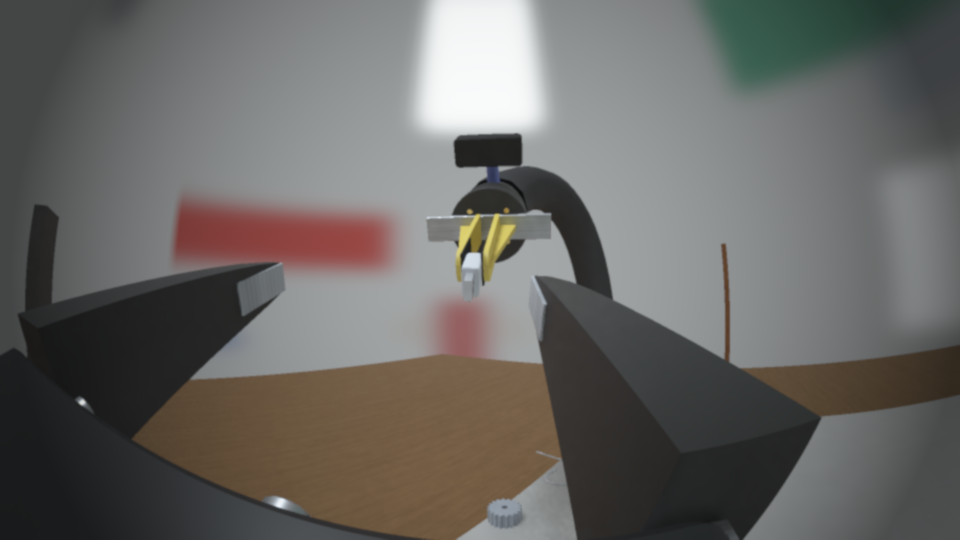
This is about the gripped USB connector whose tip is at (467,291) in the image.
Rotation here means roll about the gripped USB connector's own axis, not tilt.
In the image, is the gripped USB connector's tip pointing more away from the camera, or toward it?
toward
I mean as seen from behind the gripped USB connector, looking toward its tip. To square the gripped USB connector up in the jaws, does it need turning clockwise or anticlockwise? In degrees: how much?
clockwise, 4°
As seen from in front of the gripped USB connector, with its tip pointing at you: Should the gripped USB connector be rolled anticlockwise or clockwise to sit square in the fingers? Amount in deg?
anticlockwise, 4°
